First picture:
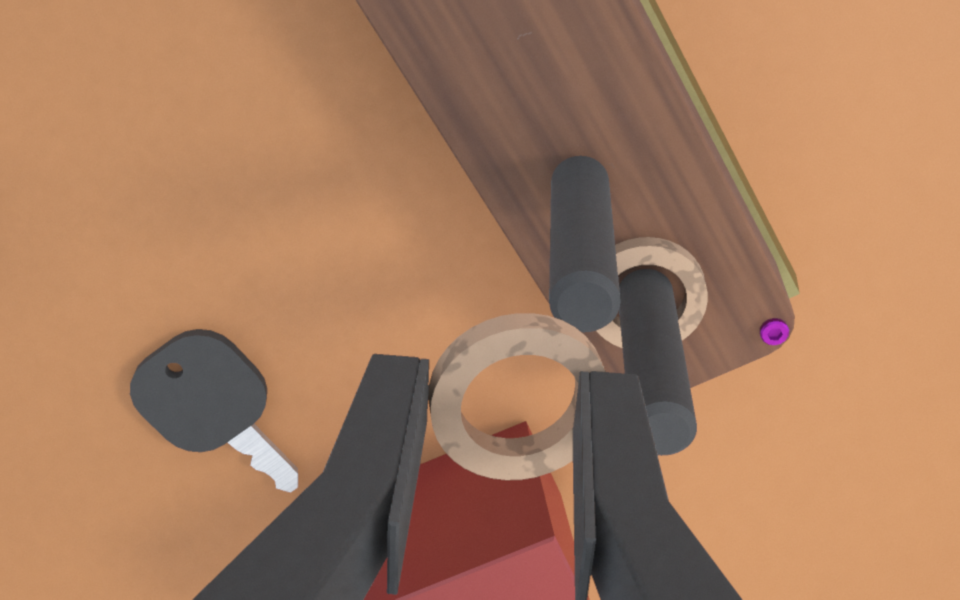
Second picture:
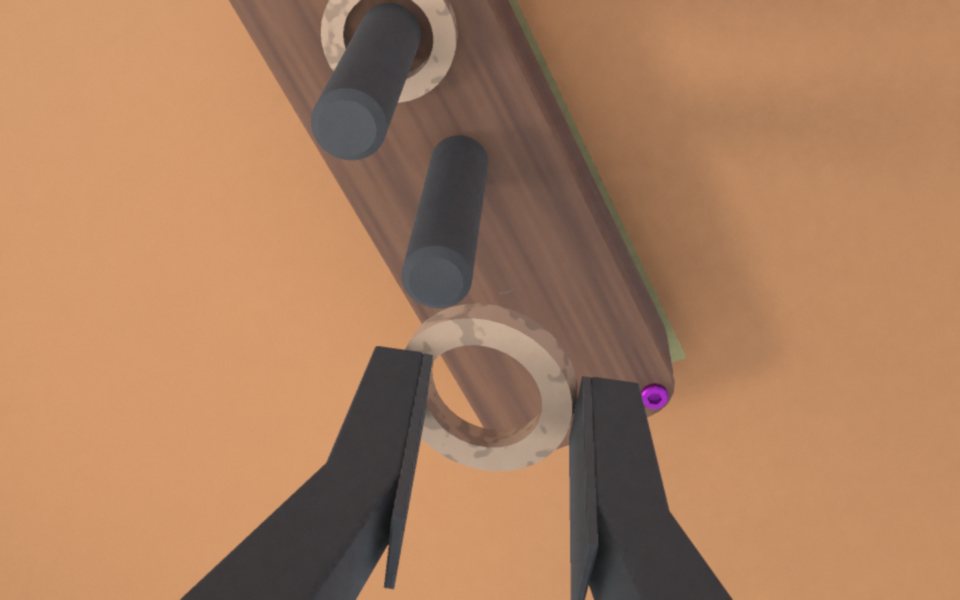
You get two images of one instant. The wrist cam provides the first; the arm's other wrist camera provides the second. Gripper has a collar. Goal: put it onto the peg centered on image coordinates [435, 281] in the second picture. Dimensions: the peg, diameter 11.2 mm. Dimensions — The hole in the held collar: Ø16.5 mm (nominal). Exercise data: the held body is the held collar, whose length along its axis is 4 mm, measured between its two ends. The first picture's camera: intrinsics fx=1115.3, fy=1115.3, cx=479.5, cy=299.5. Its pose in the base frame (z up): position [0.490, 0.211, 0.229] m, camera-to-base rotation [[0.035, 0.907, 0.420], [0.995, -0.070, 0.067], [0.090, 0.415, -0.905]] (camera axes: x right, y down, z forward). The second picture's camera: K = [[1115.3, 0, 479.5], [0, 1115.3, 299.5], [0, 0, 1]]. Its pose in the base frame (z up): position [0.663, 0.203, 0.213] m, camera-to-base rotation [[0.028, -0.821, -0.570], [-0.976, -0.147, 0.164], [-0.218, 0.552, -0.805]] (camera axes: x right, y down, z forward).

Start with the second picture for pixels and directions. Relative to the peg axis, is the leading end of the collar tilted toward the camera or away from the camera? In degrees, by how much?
2° toward
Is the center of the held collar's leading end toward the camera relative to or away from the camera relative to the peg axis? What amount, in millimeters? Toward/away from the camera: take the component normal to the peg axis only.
0.2 mm away
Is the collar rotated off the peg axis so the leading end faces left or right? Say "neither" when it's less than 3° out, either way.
right
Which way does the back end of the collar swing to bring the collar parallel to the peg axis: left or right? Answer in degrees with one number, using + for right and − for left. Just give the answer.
11
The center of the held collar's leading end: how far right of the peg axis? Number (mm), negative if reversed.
10.0
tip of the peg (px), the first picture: [584, 306]
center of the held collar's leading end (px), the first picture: [516, 389]
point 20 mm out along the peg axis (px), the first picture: [587, 376]
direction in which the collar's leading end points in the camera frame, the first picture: [-0.13, -0.48, 0.87]
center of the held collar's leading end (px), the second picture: [489, 380]
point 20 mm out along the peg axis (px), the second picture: [422, 350]
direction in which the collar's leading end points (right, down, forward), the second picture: [0.25, -0.48, 0.84]
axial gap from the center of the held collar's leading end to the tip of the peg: 24.9 mm
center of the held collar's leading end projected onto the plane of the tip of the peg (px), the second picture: [498, 291]
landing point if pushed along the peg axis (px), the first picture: [521, 300]
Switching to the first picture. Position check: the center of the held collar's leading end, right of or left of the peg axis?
left
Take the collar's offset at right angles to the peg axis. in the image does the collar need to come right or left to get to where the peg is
right
